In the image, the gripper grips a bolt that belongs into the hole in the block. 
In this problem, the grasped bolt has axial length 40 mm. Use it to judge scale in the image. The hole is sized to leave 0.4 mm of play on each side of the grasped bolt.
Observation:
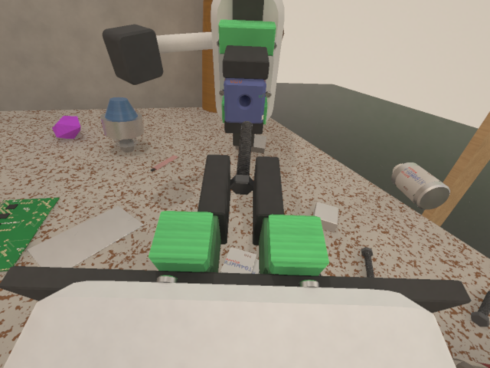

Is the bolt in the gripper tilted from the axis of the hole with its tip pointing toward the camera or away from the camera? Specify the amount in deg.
toward, 9.9 degrees
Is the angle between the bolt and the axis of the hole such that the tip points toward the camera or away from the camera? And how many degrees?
toward, 9.9 degrees
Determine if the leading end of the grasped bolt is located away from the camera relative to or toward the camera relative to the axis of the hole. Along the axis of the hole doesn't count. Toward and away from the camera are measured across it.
away
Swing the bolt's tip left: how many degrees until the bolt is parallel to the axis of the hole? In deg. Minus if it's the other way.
+2.3
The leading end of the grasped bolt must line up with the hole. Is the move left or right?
left
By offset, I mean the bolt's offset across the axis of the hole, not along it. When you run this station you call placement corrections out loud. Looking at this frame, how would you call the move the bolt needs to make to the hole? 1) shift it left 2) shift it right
1
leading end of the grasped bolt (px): (247, 125)
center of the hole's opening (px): (244, 102)
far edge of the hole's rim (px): (244, 107)
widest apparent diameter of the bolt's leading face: 11 px
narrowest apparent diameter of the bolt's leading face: 9 px
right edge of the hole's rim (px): (251, 102)
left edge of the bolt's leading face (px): (241, 124)
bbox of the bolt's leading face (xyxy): [241, 120, 252, 129]
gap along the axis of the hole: 1.81 cm
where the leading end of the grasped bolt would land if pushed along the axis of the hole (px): (247, 108)
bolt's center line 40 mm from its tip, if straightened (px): (245, 177)
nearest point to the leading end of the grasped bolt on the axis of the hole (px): (244, 118)
